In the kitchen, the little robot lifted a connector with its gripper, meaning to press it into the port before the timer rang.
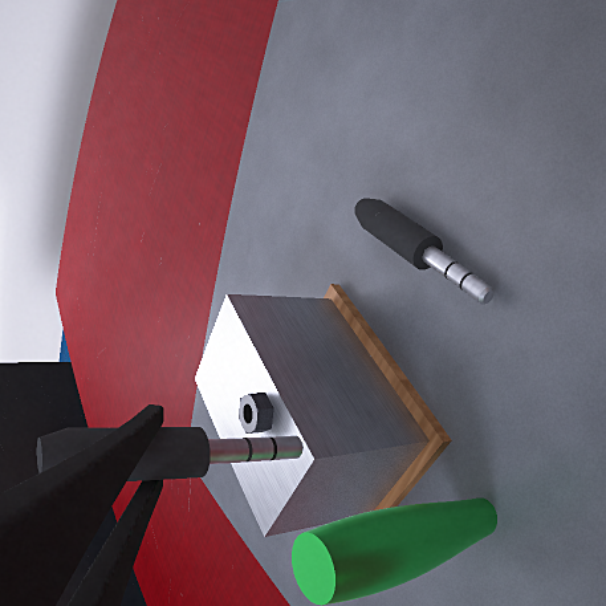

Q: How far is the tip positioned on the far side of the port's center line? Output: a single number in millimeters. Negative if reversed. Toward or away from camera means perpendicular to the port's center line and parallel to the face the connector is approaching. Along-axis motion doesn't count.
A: -31
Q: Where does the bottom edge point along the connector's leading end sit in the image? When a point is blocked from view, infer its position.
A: (299, 454)
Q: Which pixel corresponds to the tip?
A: (298, 446)
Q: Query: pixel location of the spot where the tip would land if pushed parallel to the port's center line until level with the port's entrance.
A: (304, 446)
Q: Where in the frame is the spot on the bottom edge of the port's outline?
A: (248, 423)
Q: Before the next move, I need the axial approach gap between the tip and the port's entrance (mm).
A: 2 mm
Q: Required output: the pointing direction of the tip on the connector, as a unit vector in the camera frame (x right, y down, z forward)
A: [0.81, 0.06, 0.59]
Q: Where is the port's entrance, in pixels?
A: (247, 413)
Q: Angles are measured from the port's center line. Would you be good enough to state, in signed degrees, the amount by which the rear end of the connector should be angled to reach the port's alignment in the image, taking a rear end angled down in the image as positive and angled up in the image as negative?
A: +3°
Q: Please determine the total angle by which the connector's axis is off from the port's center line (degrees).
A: 3°
